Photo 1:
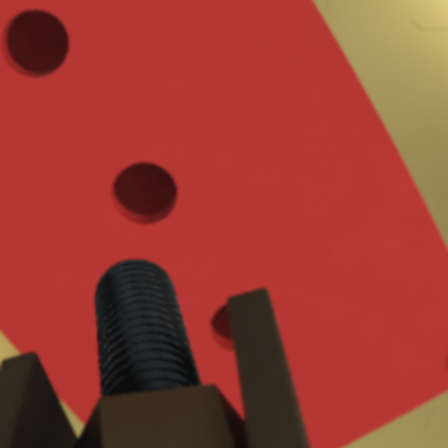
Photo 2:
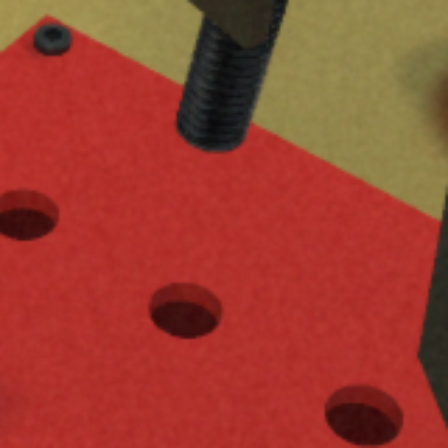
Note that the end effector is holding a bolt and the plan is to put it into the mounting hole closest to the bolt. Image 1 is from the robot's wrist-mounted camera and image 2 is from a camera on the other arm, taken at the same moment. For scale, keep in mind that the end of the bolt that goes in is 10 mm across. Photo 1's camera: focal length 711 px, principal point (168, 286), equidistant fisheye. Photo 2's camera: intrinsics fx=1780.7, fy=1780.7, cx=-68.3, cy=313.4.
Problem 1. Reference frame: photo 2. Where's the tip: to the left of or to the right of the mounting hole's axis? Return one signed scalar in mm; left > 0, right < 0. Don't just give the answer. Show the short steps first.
Tip at (210, 130), mounting hole at (185, 310)
Gap along the axis ≈ 37.2 mm
Pushed straight in, it lands at (183, 308)
Its miss has a component of 1.9 px left
Scale that way ≈ 6.69 px/mm
Offset = 1.9 / 6.69 = 0.3 mm
Answer: 0.3
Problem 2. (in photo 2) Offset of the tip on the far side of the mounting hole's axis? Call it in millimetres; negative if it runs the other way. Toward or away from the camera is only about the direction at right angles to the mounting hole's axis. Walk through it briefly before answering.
Photo 2: tip at (210, 130), mounting hole at (185, 310)
Photo 1: tip at (134, 293), mounting hole at (144, 193)
Let g be the gap along the axis, d the offset away from photo 2's camera, and s the offset to the right in photo 2
s ≈ -0.3 mm
In photo 2 it looks 24.5 mm out along the axis: 0.65 g + 0.76 d = 24.5
In photo 1 it looks 12.1 mm out along the axis: 0.33 g - 0.87 d + 0.35 s = 12.1
Solving: g = 37.5 mm, d = 0.2 mm
Answer: 0.2
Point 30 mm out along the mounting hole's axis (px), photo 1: (137, 270)
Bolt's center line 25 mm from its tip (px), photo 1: (156, 420)
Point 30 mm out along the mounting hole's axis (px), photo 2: (206, 169)
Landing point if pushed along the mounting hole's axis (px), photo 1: (143, 191)
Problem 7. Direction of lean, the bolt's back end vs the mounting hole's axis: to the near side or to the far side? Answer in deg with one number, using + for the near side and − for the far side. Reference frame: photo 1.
1
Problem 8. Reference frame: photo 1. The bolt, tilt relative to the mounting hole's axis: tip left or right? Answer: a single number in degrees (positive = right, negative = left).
-7
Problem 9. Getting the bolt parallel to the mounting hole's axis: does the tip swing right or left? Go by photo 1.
Right
